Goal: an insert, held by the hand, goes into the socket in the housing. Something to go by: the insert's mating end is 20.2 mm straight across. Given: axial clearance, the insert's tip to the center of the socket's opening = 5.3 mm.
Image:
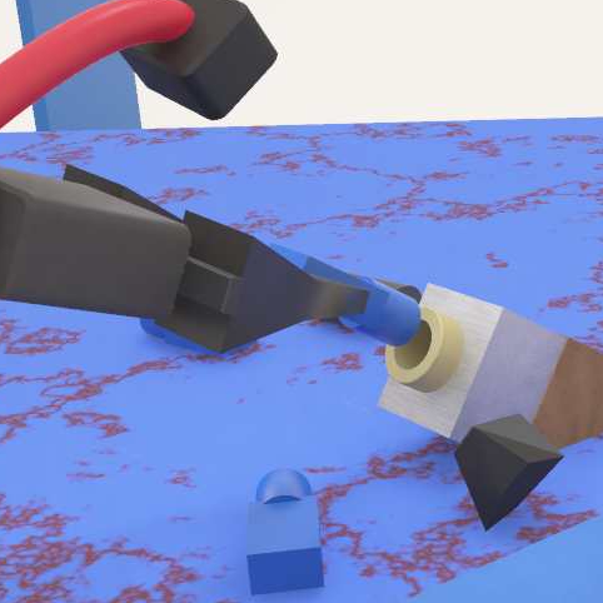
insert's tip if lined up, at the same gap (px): (402,340)
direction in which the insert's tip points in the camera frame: [0.64, 0.29, 0.71]
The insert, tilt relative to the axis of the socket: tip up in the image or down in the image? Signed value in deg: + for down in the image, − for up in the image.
-0.1
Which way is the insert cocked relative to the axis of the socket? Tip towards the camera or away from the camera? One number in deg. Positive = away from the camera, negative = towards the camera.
+2.4
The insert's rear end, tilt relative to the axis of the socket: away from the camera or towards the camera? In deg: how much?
towards, 2.4 degrees
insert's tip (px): (402,322)
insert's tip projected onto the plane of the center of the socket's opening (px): (412,326)
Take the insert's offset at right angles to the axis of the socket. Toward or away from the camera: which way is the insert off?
Away from the camera
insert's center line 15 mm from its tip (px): (374,309)
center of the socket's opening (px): (412,344)
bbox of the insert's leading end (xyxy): [384, 298, 420, 345]
